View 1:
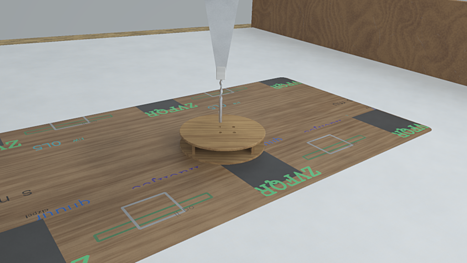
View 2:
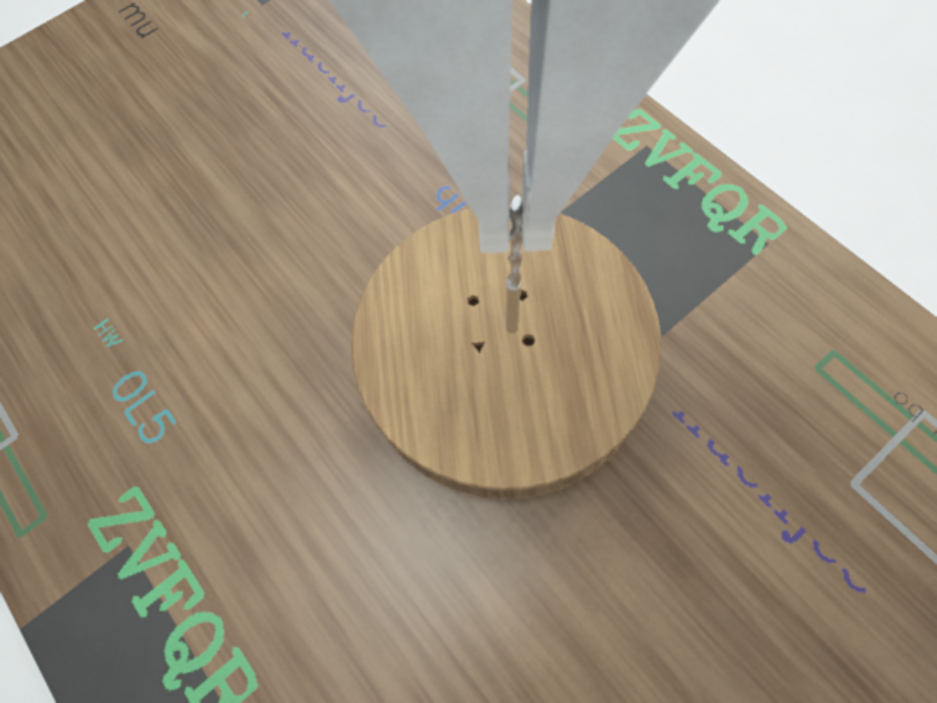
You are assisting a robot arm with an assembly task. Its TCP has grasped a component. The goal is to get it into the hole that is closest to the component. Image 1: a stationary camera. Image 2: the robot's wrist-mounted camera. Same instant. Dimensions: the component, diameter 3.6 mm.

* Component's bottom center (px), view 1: (220, 122)
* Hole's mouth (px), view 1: (219, 132)
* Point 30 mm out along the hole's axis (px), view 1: (220, 106)
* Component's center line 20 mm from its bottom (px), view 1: (220, 105)
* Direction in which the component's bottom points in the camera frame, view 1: [-0.04, 0.91, 0.41]
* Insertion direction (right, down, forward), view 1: [-0.04, 0.91, 0.41]
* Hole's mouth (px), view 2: (528, 340)
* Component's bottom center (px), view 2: (512, 328)
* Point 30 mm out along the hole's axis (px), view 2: (532, 295)
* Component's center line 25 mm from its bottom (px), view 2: (513, 288)
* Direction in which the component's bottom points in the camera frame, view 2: [0.05, 0.38, 0.92]
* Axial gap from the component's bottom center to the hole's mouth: 10 mm
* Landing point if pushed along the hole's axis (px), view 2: (511, 341)
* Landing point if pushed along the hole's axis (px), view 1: (220, 130)
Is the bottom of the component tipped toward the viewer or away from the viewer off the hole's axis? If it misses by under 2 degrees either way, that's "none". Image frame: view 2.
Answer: none
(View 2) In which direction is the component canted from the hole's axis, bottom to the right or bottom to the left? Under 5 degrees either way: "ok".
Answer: ok
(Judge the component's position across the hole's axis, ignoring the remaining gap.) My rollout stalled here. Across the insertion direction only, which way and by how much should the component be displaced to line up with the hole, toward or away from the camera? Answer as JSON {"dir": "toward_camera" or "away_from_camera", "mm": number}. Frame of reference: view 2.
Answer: {"dir": "away_from_camera", "mm": 1}
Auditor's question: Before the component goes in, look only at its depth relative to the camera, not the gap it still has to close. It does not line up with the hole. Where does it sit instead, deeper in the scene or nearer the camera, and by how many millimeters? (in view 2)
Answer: Nearer the camera, 1 mm
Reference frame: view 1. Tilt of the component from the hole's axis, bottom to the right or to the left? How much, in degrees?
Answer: 0 degrees
